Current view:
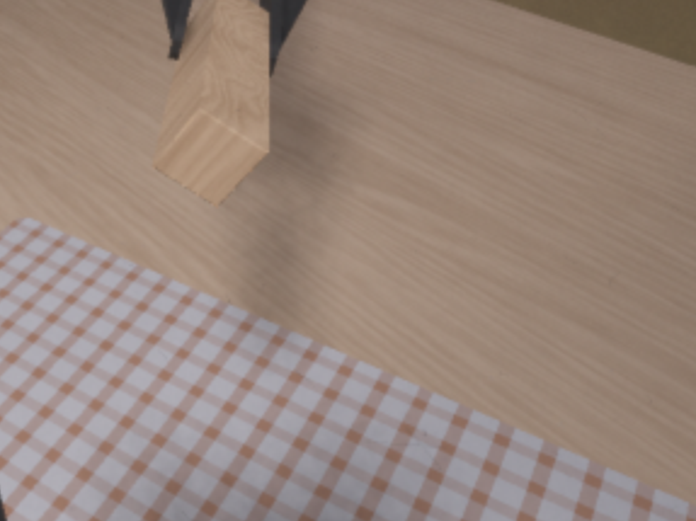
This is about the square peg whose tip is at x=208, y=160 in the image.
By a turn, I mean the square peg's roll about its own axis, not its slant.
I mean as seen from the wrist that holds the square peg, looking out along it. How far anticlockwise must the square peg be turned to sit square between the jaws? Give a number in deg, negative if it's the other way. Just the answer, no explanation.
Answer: -23
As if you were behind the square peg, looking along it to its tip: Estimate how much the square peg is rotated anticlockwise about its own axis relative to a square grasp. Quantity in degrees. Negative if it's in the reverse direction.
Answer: 23
